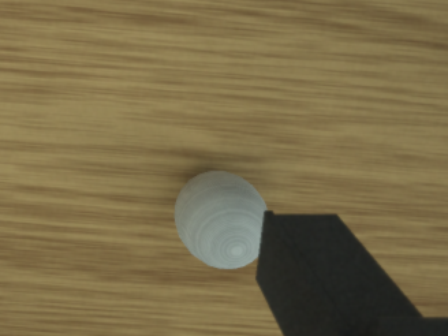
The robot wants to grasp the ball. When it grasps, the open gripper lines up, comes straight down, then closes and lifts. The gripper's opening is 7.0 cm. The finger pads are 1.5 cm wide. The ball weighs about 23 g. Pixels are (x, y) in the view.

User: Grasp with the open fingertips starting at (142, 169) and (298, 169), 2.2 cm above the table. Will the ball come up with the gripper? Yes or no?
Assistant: No
